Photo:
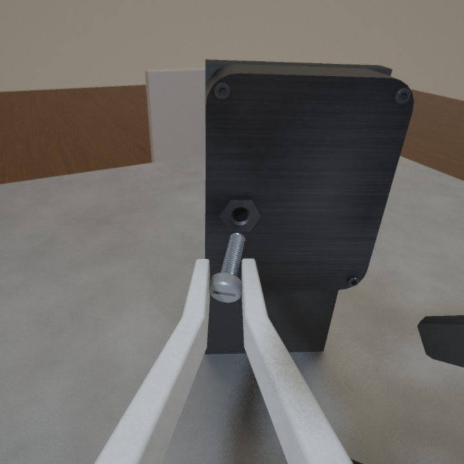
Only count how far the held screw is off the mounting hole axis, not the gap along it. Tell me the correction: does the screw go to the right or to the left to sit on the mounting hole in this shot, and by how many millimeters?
To the right, 2.5 millimeters
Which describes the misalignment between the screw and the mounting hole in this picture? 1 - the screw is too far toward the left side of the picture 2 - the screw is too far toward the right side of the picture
1
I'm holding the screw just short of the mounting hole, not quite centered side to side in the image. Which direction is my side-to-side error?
Leftward.
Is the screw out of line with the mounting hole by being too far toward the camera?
No
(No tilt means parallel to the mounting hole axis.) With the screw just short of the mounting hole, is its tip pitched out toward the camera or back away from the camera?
Out toward the camera
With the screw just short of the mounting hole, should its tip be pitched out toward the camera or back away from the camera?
Back away from the camera
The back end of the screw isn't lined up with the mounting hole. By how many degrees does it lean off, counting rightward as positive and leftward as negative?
-16°
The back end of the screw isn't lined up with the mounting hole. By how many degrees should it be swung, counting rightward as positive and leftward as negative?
+16°
